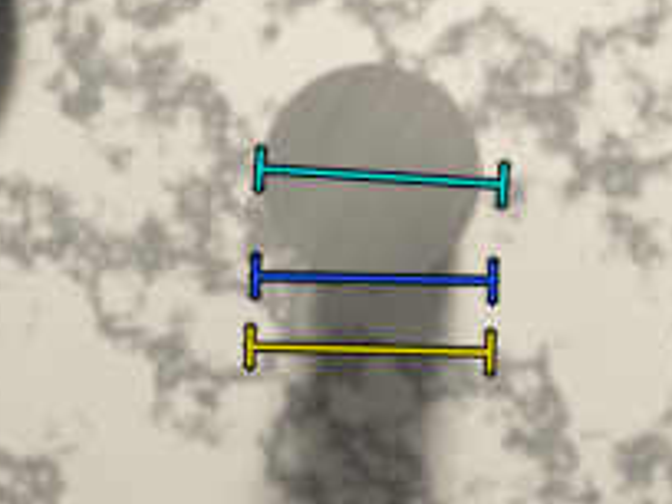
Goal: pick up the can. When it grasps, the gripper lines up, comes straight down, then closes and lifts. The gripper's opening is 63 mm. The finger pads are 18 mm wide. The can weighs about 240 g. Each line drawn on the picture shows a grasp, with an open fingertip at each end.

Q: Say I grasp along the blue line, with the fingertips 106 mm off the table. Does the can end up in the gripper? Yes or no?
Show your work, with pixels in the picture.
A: Open fingertips: (255, 276) and (492, 281)
Way in: clear.
The fingers overlap it by 28 mm from their tips.
They meet a corner or a slope.
That's too steep for friction to hold.
Answer: No
